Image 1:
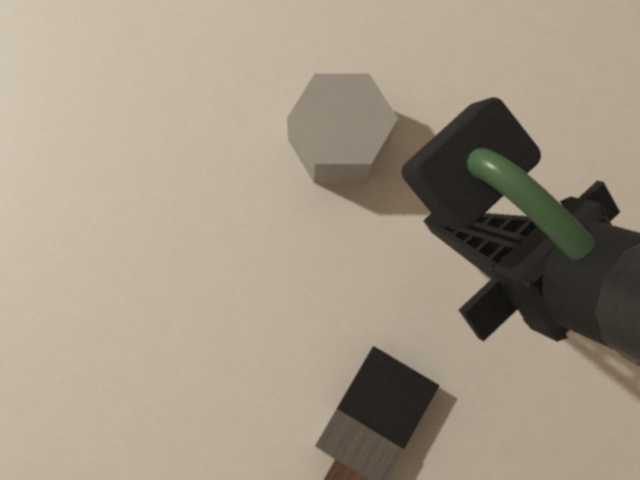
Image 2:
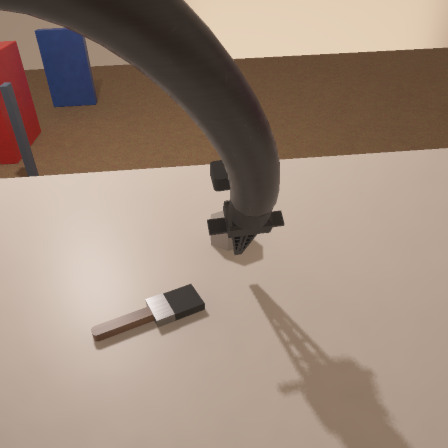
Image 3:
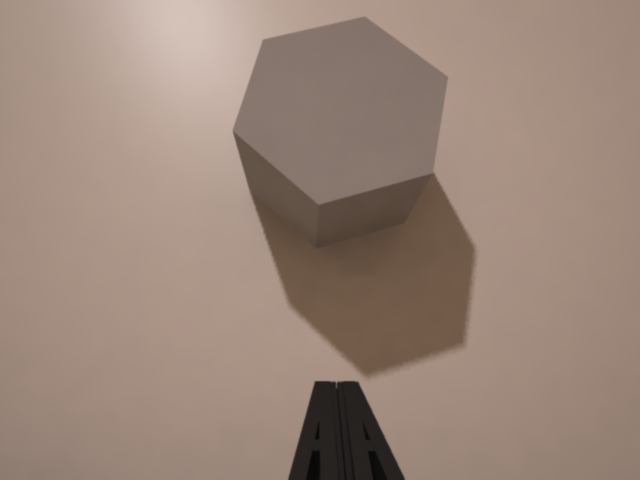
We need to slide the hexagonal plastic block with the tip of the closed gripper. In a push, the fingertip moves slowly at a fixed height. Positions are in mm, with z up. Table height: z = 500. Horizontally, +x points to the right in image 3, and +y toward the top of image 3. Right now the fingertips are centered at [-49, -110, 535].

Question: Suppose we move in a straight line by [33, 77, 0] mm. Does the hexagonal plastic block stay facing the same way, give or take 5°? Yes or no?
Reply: No

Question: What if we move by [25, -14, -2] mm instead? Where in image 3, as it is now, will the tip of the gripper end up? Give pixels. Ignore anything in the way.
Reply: [432, 455]

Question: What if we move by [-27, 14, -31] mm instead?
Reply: [249, 351]
